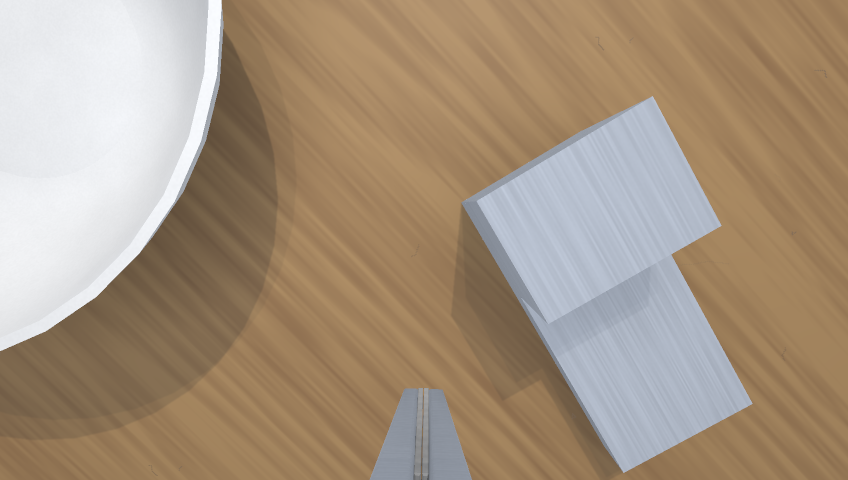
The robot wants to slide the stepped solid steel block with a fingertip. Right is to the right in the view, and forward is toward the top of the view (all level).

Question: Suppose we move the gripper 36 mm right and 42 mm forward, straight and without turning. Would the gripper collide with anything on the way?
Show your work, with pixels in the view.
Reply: Path of the gripper's tip: [423, 399] to [544, 262]
Height above the table: 27 mm to 27 mm
After 37 mm, a finger hits the stepped solid steel block at [541, 309].
Answer: Yes
